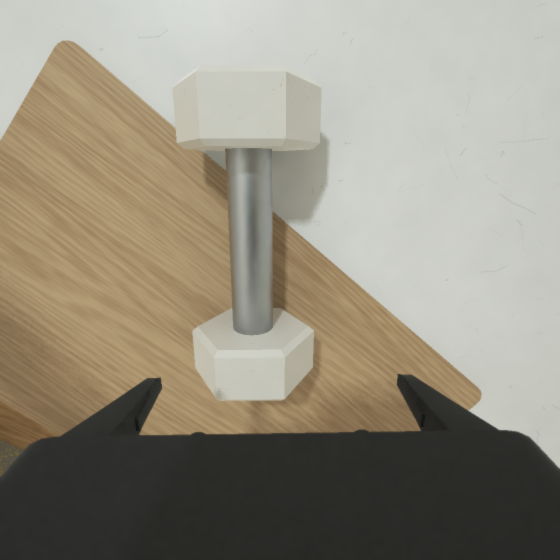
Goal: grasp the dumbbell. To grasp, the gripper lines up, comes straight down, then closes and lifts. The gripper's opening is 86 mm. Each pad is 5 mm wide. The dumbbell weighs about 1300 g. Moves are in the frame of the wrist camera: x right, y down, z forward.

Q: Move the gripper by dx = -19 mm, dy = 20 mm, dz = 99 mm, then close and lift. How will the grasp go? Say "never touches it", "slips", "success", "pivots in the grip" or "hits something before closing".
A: slips

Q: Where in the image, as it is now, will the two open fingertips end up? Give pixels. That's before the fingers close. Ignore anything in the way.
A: (183, 370) and (317, 368)

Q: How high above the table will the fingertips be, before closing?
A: 26 mm

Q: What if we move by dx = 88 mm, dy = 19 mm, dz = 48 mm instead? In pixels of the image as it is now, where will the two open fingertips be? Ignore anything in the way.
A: (369, 393) and (541, 391)

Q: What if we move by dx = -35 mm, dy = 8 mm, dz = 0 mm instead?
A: (66, 403) and (301, 399)

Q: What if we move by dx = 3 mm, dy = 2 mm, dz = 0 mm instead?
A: (170, 387) and (405, 383)
